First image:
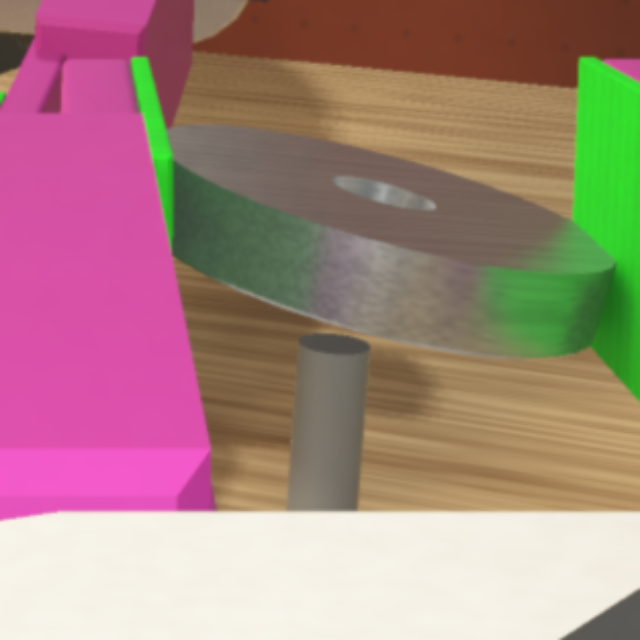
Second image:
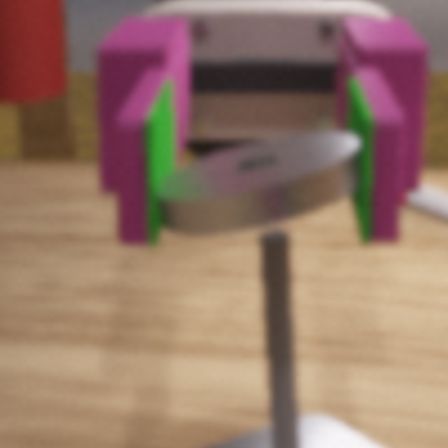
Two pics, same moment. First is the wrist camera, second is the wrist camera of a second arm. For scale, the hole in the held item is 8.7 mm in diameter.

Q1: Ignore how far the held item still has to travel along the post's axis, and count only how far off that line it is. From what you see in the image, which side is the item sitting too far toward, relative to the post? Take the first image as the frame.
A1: The right

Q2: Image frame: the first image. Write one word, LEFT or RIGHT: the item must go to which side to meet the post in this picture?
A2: LEFT

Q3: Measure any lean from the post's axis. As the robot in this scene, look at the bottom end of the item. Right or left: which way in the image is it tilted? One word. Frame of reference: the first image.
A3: left

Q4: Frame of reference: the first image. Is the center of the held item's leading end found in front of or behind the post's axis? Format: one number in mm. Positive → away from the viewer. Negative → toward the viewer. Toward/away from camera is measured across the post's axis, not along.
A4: -0.8
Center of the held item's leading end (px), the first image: (362, 273)
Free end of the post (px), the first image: (334, 343)
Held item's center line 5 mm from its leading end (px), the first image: (378, 215)
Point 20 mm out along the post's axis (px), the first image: (352, 108)
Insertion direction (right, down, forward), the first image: [-0.05, 0.99, 0.16]
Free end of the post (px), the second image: (274, 234)
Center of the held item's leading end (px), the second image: (263, 199)
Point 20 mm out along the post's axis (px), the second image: (270, 128)
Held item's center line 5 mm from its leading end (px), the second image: (257, 173)
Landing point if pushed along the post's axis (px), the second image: (265, 233)
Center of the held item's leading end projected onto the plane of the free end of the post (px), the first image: (356, 348)

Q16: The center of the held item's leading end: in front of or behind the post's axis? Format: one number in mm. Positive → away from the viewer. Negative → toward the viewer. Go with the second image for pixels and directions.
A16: 1.1

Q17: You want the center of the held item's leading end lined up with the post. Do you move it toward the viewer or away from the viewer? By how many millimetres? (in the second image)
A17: Toward, 1.1 mm
